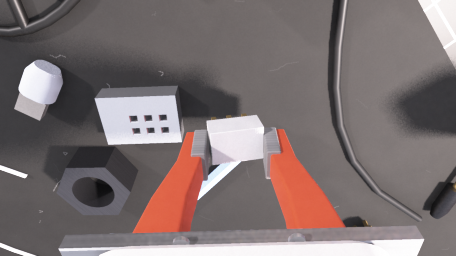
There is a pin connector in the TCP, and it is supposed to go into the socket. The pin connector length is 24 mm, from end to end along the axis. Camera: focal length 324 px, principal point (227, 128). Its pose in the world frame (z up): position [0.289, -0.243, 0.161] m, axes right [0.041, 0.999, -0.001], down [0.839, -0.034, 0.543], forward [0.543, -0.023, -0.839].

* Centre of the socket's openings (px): (149, 124)
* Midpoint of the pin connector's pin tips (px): (229, 124)
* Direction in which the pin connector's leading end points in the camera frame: [-0.17, -0.44, 0.88]
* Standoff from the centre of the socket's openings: 4.0 mm
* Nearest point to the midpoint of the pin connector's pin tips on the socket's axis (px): (148, 128)
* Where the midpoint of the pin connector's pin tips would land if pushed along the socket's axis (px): (229, 120)
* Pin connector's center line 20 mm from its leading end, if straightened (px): (229, 146)
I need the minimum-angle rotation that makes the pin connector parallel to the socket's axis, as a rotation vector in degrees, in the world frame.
[10, 6, 0]
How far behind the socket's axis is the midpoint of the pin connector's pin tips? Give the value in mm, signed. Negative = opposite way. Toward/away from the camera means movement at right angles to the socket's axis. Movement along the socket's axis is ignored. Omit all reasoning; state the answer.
-12.5
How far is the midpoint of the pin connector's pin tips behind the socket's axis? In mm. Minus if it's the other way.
-12.5
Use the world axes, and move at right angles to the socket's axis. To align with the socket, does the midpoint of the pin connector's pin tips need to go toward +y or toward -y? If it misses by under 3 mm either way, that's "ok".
-y
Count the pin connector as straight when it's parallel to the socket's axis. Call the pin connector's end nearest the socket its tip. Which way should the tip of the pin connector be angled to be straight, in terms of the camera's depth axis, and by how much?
Toward the camera, 8°
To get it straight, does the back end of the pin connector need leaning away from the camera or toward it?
Away from the camera
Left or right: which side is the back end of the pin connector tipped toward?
Right
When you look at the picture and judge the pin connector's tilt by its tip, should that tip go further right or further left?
The tip should go further right.
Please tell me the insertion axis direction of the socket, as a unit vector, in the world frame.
[0.00, 0.00, -1.00]
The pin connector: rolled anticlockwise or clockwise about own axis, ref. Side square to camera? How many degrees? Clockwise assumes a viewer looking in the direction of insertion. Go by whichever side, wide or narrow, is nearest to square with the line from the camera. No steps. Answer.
Clockwise, 16 degrees
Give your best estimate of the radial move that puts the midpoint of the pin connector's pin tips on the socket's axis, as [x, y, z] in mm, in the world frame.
[1.3, -43.4, 0.0]
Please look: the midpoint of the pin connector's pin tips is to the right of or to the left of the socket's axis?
Right
